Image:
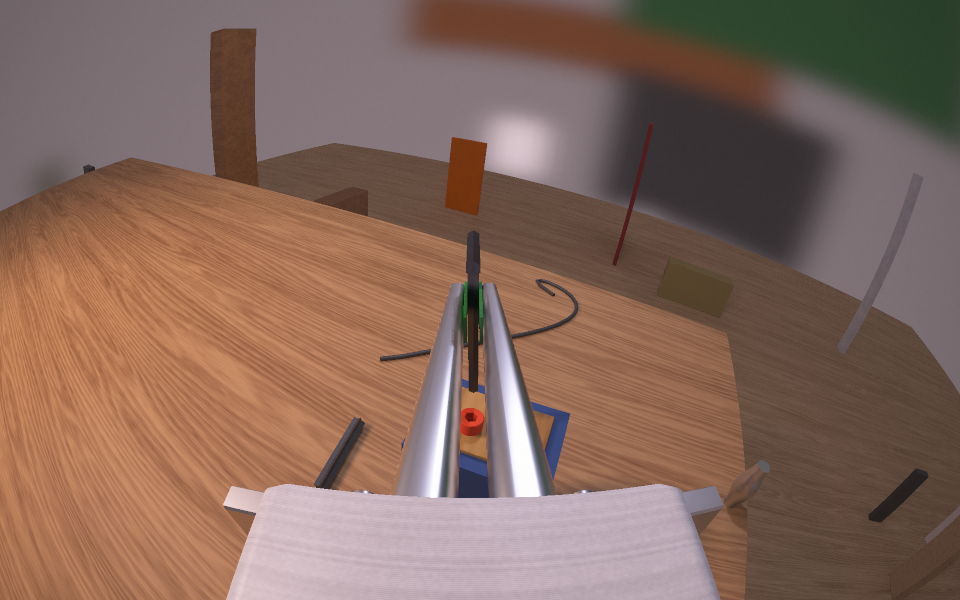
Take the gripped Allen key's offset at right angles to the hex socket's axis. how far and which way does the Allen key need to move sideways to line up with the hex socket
1 mm right
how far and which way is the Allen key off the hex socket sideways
1 mm left
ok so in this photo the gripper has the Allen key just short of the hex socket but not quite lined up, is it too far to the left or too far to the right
too far to the left
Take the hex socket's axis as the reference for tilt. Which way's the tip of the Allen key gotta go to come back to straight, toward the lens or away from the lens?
Away
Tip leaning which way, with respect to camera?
Toward the camera.
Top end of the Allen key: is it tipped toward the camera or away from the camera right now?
away
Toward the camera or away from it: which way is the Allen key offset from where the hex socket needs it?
Away
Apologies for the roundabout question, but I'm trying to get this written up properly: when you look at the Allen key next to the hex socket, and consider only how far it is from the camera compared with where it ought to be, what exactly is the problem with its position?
It's too far from the camera
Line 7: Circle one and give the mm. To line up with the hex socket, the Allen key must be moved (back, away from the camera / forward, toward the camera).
Forward, toward the camera, 10 mm
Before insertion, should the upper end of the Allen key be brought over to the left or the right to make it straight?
right
